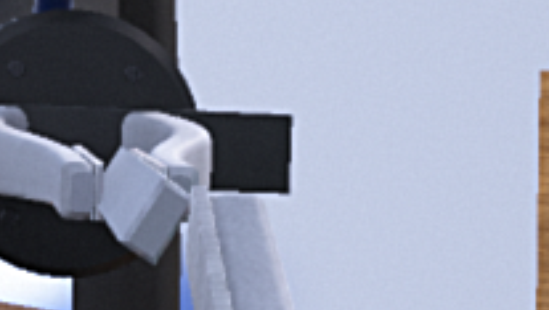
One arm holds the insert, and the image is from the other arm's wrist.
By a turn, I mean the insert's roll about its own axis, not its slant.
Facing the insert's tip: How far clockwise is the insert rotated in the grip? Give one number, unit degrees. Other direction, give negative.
32

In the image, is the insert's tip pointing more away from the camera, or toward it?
toward
